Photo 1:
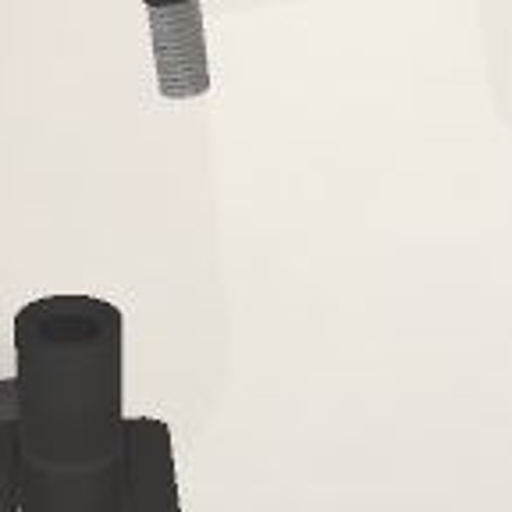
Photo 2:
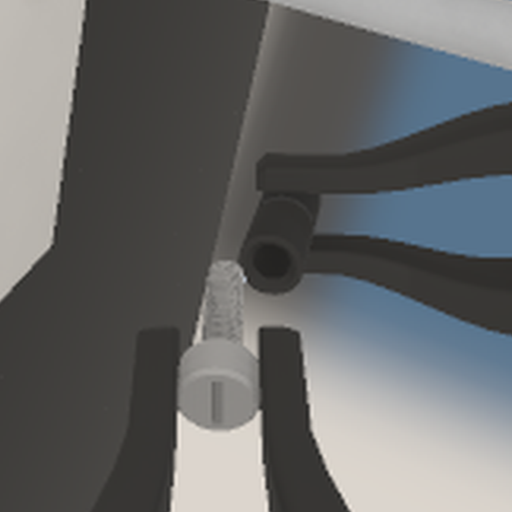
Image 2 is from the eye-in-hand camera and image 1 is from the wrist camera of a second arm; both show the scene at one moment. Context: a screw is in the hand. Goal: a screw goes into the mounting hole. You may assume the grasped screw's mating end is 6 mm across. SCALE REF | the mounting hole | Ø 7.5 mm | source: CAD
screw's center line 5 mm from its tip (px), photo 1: x=179, y=48
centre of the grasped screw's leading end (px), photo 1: x=184, y=88
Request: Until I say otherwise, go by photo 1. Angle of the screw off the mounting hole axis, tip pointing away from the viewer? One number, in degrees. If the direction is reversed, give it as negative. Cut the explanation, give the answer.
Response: +10
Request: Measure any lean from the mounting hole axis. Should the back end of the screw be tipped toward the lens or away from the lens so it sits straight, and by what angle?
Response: Away from the lens, 10°
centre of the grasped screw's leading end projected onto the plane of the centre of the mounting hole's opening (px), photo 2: x=257, y=198
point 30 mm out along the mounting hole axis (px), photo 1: x=63, y=73
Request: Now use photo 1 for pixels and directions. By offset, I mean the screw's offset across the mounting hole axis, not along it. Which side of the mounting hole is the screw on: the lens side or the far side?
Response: the far side
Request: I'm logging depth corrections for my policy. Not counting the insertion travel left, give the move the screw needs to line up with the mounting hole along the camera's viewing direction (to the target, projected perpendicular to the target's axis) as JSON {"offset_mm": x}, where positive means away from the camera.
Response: {"offset_mm": -3.5}
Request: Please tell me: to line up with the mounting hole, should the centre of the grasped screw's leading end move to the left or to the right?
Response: left
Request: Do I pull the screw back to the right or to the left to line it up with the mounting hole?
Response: left
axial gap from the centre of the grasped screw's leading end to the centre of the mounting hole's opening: 27.3 mm
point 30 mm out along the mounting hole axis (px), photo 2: x=238, y=361
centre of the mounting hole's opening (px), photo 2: x=270, y=265
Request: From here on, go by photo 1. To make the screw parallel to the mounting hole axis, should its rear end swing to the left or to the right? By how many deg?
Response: 8 deg right
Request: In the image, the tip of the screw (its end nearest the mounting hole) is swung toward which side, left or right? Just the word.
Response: right
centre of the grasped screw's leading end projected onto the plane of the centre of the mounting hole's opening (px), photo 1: x=181, y=306
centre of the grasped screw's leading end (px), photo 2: x=226, y=274
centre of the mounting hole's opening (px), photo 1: x=68, y=319
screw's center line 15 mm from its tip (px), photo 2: x=221, y=344
